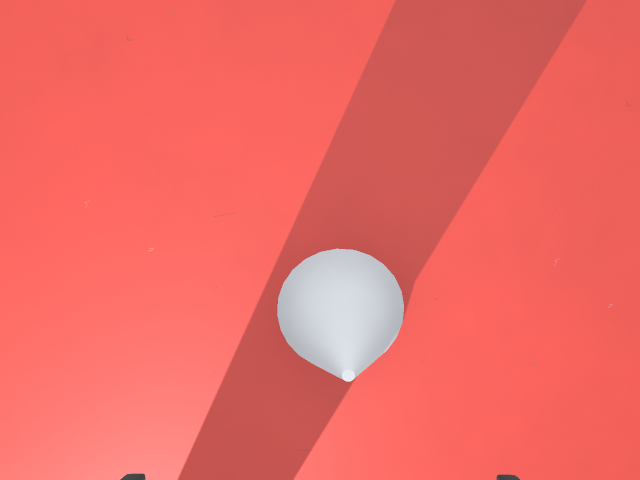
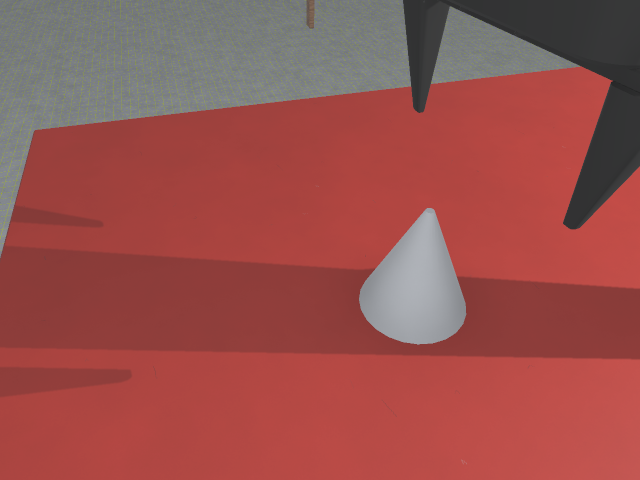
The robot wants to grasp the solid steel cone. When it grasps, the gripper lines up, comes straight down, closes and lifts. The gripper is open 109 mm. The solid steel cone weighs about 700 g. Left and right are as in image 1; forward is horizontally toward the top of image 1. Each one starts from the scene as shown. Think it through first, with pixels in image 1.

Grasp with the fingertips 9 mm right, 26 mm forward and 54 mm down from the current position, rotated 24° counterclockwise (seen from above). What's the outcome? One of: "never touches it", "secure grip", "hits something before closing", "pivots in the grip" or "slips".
Open fingertips: [223, 383] and [464, 282]
Their height above the table: 51 mm
Way in: clear.
The fingers overlap it by 12 mm from their tips.
They meet a corner or a slope.
That's too steep for friction to hold.
Answer: slips

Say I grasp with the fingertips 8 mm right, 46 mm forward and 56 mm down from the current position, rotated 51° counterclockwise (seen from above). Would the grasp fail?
Open fingertips: [259, 380] and [430, 181]
Their height above the table: 49 mm
Way in: clear.
Between the pads: nothing. They close 5 mm to the side of it.
Answer: Yes
